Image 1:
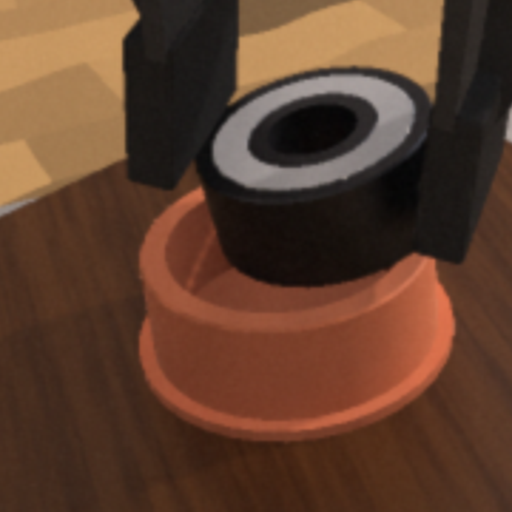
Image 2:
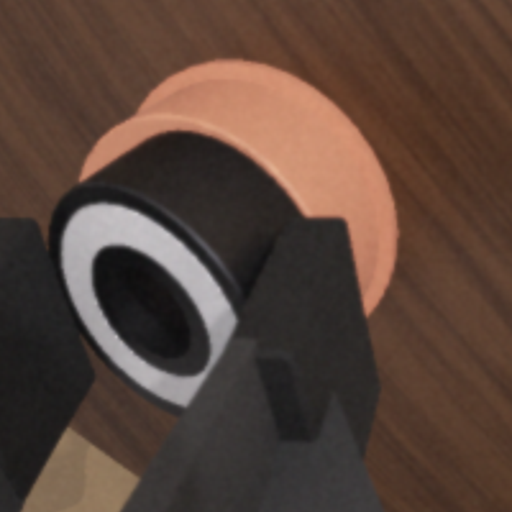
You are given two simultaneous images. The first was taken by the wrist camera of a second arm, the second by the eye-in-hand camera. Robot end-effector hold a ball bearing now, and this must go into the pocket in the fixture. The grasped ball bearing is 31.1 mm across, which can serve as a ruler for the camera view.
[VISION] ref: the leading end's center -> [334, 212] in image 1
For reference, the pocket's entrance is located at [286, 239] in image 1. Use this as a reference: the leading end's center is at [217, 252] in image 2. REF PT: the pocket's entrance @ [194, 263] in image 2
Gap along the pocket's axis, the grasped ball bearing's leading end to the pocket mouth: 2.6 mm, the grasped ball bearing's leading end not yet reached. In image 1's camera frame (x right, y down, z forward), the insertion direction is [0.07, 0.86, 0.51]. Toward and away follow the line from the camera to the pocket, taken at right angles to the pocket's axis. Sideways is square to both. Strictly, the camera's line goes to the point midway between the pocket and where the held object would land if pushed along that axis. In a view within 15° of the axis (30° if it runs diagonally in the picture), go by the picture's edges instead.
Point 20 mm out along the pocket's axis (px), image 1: [270, 106]
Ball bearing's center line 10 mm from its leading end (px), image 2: [165, 297]
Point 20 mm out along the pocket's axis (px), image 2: [102, 350]
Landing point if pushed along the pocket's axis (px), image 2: [228, 242]
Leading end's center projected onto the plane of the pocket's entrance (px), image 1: [335, 228]

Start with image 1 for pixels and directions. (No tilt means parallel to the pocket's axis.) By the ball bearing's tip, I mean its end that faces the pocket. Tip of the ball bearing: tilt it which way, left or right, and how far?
8° to the left

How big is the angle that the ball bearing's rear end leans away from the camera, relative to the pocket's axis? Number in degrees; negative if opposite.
-1

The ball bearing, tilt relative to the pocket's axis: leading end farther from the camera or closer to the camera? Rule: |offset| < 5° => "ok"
ok

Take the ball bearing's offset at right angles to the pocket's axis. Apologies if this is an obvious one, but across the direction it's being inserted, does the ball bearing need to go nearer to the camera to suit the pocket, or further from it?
nearer

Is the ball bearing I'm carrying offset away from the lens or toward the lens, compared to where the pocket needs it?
It's offset away from the lens.
